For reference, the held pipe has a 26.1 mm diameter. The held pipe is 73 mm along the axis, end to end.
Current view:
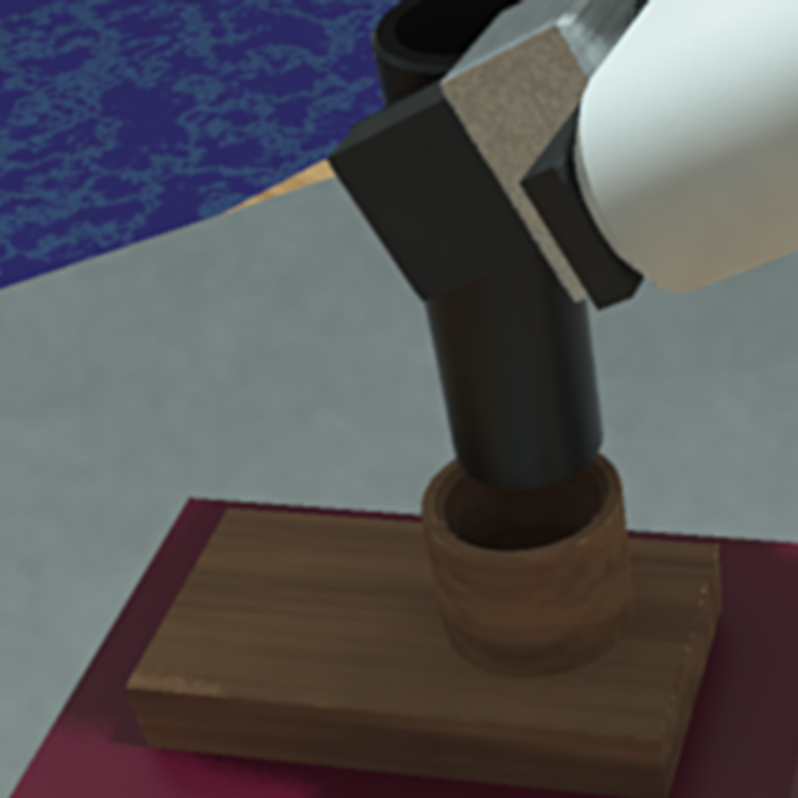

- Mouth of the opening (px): (521, 495)
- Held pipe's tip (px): (528, 440)
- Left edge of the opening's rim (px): (442, 506)
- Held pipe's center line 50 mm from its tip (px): (485, 173)
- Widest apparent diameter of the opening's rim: 159 px
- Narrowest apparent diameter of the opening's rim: 96 px
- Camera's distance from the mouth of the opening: 32.7 cm
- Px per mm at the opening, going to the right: 5.8
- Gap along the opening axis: 7.9 mm
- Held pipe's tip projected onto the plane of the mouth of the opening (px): (534, 477)
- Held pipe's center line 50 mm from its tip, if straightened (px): (488, 167)
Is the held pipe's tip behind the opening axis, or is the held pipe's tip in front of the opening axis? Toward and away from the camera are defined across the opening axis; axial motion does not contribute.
Behind
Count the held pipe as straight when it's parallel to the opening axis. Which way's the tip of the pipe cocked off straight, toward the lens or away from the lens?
Away
